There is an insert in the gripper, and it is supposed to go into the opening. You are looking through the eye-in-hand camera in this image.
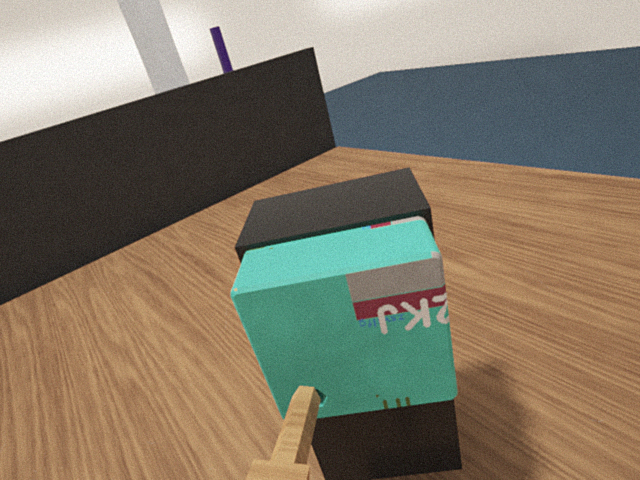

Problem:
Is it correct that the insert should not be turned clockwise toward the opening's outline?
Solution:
Yes
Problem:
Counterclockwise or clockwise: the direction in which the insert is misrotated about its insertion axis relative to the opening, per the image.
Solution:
clockwise
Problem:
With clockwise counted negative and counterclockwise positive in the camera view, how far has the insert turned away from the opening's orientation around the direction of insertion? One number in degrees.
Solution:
-14°
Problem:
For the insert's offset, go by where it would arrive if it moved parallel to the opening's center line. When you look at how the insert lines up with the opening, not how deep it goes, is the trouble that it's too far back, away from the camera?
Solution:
No
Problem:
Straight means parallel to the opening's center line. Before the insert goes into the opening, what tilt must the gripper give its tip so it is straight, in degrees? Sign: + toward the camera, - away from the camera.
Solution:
+19°
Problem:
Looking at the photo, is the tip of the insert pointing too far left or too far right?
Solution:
It's pointing too far right.
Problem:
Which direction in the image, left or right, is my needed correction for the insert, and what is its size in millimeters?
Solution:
Right, 2.0 mm
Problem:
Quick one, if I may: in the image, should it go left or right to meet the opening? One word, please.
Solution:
right
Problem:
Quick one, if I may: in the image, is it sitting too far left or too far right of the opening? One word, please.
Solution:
left
